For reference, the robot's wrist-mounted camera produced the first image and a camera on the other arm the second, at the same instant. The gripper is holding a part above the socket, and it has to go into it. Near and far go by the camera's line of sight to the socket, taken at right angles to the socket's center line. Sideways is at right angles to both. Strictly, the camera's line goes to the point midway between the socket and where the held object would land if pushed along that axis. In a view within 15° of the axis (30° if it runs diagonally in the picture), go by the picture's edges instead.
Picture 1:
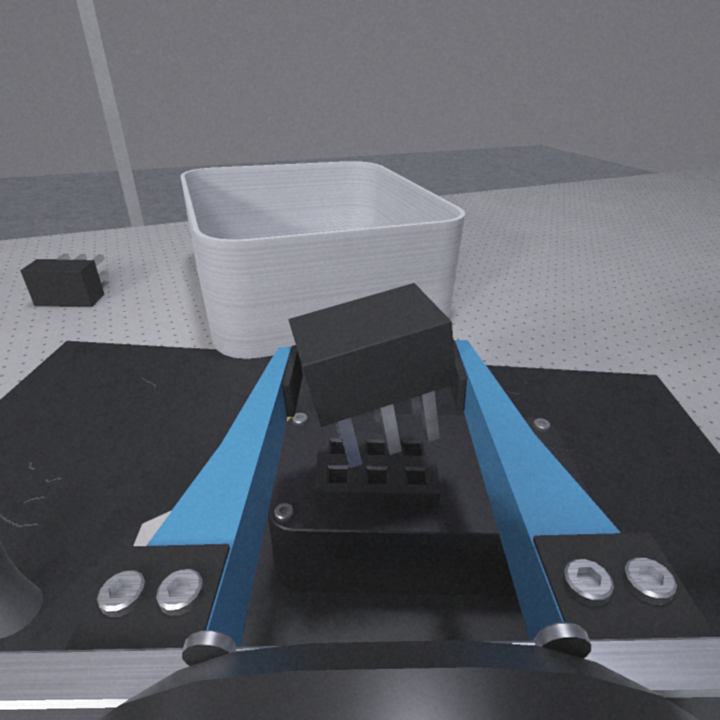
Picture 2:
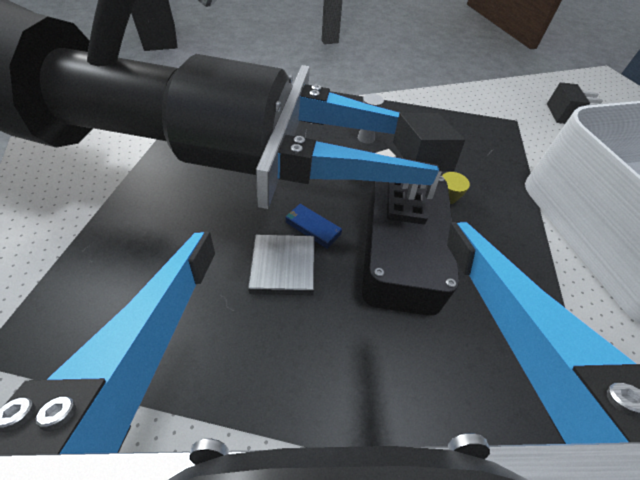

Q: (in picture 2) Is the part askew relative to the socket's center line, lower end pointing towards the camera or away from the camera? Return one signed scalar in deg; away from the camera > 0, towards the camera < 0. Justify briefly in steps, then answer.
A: Lower end at (412,187)
30 mm back along its center line: (425,143)
If it were straight, that would be at (426,149)
The difference has a component of 6.0 px away from the camera
At about 1.03 px/mm, that's 6.0 / 1.03 = 5.8 mm
Its top leans asin(5.8 / 30) = 11° that way, so its lower end points towards the camera
Answer: -11
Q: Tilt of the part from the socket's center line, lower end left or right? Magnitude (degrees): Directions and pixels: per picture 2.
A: 3 deg right
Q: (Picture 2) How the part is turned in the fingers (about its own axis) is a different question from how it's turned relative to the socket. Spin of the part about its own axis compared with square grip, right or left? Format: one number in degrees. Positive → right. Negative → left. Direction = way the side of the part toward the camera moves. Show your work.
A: Across its lower end, its midline runs from (401,187) to (424,186)
Square in the fingers, that would run from (400,185) to (425,188)
So it's rolled about 15° right
Answer: +15
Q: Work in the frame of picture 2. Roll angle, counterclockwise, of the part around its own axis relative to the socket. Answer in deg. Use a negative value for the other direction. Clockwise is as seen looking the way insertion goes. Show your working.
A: Across its lower end, its midline runs from (401,187) to (424,186)
Matched to the socket, that would run from (400,185) to (425,188)
So it's rolled about 16° counterclockwise
Answer: +16
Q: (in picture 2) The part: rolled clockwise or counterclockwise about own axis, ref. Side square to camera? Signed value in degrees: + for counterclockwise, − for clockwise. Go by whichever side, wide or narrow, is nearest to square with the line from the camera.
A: +28
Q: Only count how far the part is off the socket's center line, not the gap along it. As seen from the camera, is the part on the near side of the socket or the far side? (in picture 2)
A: near
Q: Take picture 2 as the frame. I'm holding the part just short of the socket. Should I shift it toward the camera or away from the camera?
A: I should shift it away from the camera.
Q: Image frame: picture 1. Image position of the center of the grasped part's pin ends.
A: (387,435)
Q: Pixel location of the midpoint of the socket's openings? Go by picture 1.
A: (376,460)
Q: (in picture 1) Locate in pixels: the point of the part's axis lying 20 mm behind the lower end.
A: (377,384)
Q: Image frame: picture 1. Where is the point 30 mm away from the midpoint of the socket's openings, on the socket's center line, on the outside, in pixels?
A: (381,384)
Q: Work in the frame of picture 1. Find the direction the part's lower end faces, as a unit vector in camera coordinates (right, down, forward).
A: [0.18, 0.81, 0.55]
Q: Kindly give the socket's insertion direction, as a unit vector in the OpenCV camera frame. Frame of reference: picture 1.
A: [-0.03, 0.83, 0.55]
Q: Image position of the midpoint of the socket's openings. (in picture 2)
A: (408,195)
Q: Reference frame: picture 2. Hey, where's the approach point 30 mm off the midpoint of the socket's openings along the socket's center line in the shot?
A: (420,160)
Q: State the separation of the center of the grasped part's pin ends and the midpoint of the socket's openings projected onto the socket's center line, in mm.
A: 10.3
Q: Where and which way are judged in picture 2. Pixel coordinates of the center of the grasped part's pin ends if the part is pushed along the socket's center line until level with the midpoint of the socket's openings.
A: (408,198)
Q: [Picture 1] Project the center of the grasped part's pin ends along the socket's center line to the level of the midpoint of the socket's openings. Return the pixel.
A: (385,459)
